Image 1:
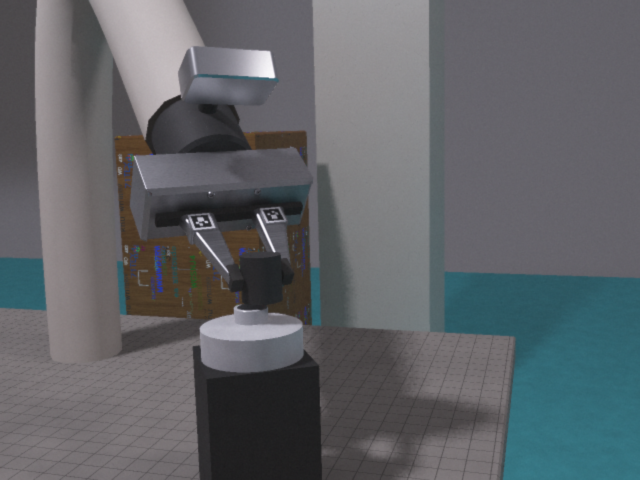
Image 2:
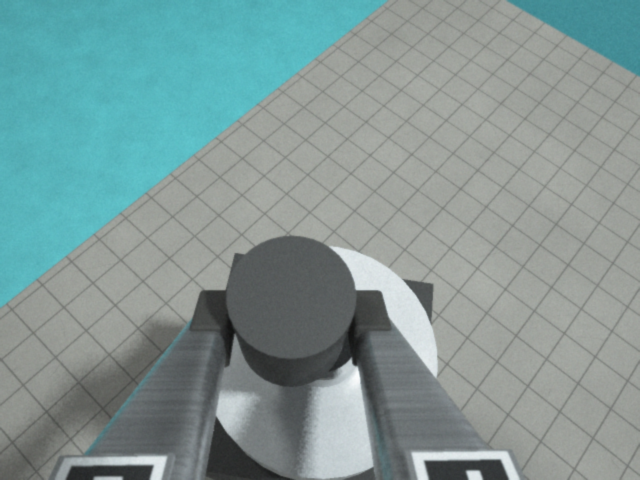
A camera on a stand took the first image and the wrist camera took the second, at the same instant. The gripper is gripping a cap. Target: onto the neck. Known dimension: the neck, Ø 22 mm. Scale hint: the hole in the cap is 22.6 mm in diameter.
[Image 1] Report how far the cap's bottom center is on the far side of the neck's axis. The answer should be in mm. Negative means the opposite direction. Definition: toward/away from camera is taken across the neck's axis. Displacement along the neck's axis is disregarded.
2.8
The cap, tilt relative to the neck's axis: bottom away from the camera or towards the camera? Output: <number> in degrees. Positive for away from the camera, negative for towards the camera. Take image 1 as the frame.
-1.1
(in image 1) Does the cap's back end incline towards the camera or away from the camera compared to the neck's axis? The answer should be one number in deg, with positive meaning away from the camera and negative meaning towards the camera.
1.1
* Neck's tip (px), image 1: [250, 306]
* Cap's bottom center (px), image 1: [262, 300]
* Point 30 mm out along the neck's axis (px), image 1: [248, 261]
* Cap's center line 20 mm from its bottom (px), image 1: [260, 270]
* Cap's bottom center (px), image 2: [291, 334]
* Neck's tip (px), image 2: [323, 337]
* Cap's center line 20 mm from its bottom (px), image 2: [291, 309]
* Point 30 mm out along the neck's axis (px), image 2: [329, 296]
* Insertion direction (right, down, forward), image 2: [-0.04, 0.45, 0.89]
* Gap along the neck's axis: 3.1 mm
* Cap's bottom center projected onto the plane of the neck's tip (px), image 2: [291, 337]
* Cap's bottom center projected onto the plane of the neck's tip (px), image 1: [262, 305]
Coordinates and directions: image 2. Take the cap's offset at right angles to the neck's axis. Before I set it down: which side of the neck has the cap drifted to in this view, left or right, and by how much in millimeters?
Left, 8.2 millimeters
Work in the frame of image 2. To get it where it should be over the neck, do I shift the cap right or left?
right
